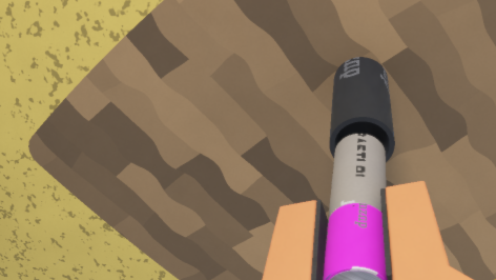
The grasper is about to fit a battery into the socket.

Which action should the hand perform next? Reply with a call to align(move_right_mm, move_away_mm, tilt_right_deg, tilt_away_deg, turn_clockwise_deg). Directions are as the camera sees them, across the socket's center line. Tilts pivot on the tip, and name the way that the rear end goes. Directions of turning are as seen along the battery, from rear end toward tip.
align(0.7, 2.7, 2, 0, 0)
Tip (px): (360, 153)
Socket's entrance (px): (362, 145)
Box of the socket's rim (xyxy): [334, 121, 389, 167]
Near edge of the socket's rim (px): (361, 121)
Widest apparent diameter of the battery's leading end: 50 px
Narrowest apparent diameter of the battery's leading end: 41 px
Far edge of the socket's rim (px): (362, 167)
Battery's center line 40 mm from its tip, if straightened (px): (362, 256)
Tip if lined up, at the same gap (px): (362, 161)
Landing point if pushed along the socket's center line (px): (359, 137)
